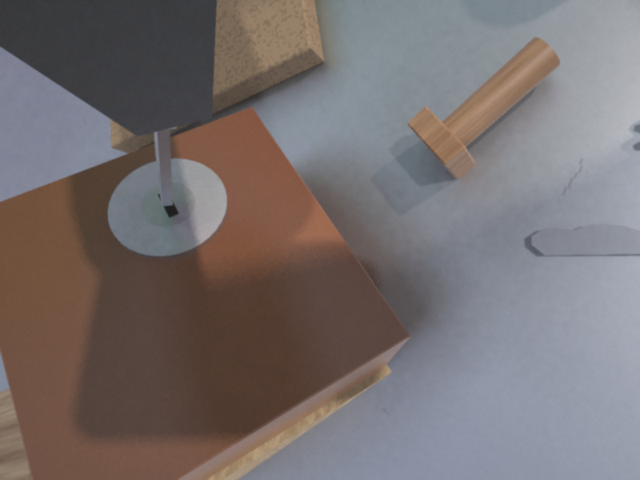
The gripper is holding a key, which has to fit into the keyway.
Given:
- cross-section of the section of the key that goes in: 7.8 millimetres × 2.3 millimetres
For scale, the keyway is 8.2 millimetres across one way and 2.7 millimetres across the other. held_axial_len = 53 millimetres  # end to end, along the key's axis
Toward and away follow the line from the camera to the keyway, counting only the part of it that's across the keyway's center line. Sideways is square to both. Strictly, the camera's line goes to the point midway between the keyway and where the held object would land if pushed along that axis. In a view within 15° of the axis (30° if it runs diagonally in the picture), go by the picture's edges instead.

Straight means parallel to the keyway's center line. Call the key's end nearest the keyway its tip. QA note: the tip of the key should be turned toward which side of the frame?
Right
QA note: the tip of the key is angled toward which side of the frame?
Left
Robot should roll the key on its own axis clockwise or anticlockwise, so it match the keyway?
anticlockwise
